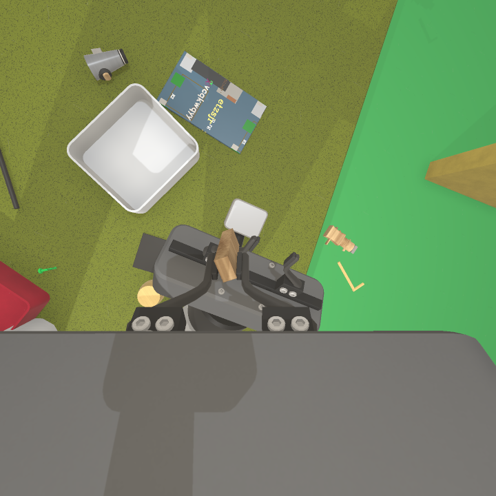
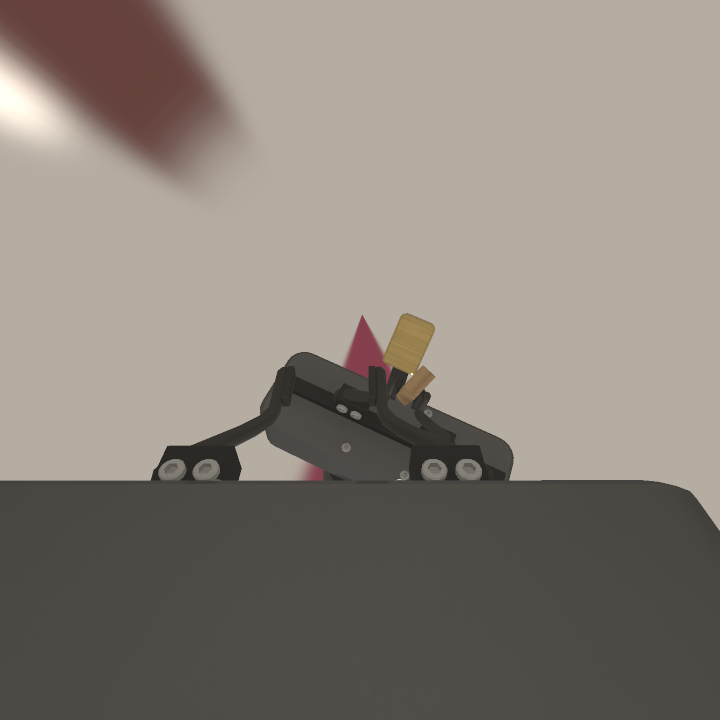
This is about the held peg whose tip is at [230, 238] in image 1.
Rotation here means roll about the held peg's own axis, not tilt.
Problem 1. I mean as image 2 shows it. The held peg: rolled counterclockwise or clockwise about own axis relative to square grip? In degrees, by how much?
Clockwise, 19°

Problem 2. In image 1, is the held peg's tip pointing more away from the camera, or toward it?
Away

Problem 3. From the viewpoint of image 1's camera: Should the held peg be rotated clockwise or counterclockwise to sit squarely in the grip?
Clockwise

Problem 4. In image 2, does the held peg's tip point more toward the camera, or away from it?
Toward
